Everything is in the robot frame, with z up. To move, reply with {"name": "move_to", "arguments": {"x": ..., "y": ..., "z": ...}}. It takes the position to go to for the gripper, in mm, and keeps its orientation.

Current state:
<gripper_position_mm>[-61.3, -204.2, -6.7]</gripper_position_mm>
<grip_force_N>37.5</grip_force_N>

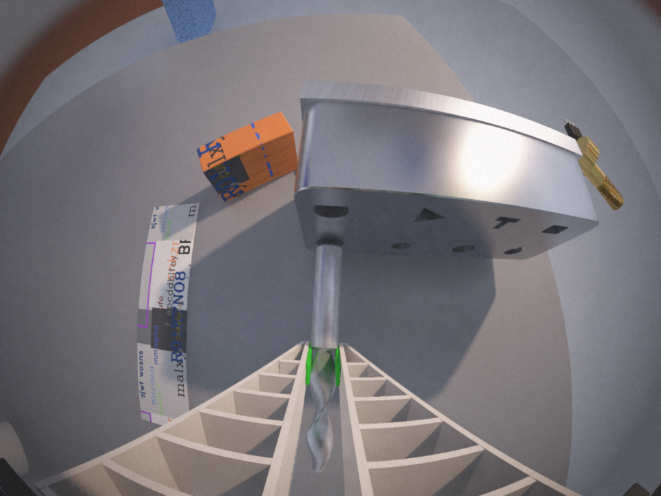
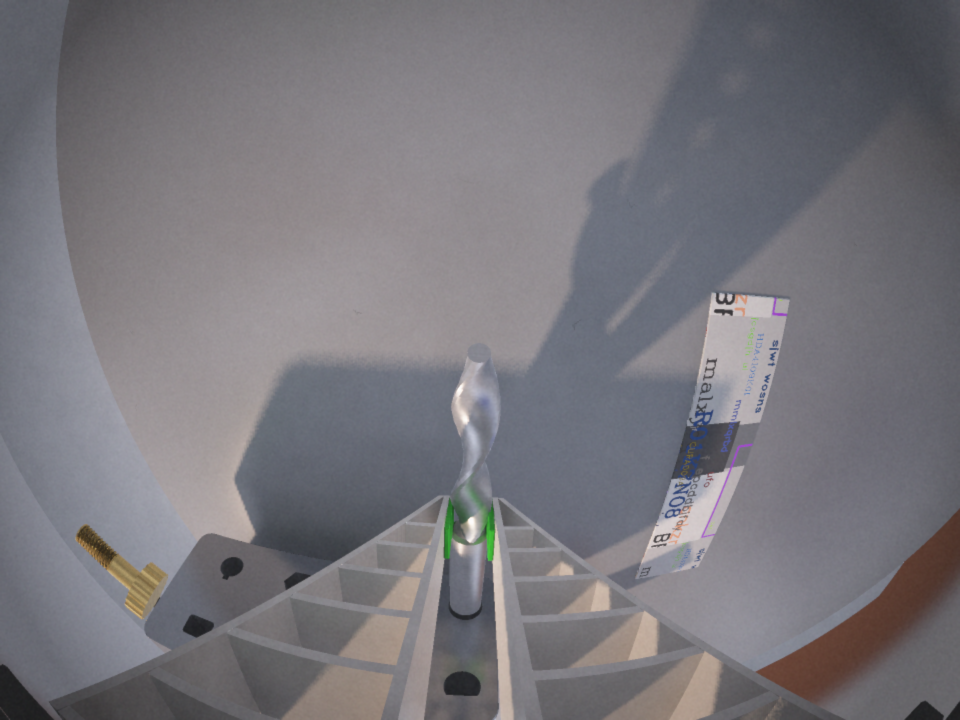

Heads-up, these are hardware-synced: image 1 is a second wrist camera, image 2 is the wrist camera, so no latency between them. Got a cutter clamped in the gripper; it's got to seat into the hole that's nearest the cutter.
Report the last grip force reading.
37.5 N
